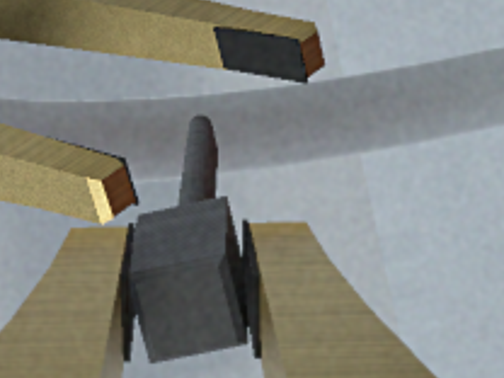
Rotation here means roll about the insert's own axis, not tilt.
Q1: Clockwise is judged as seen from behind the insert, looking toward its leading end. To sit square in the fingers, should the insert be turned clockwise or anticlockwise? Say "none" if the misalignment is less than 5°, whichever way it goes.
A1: Clockwise
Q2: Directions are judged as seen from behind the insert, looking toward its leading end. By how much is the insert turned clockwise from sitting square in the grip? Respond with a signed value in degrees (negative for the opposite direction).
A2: -12
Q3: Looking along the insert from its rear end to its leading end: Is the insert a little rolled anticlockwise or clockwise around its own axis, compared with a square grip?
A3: Anticlockwise
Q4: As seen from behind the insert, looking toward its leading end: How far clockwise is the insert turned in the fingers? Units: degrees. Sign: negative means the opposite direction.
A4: -12
